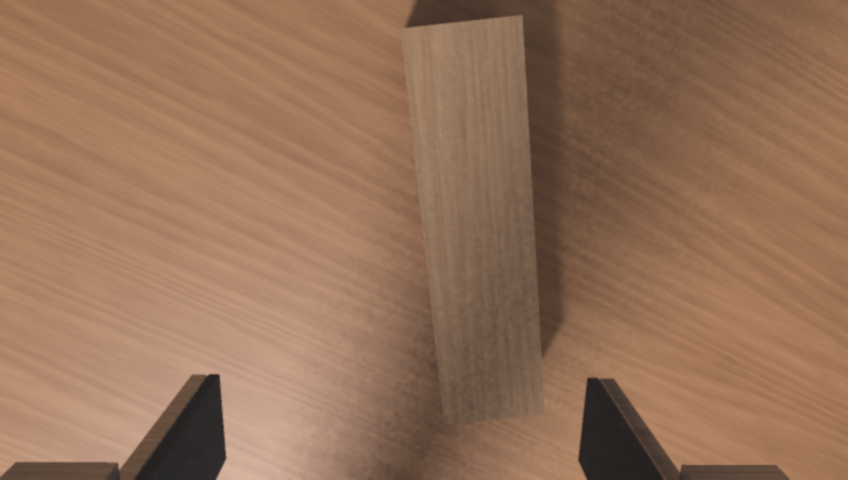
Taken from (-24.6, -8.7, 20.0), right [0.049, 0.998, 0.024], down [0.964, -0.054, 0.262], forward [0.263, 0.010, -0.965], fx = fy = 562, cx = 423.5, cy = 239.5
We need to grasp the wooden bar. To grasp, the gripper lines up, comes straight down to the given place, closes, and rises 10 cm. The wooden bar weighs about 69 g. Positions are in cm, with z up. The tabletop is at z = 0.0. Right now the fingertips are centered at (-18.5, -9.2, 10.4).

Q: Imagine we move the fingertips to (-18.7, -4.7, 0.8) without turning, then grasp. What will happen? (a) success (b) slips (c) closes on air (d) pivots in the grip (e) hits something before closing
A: e

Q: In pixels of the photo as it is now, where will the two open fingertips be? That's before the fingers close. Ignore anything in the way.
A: (435, 251) and (626, 254)
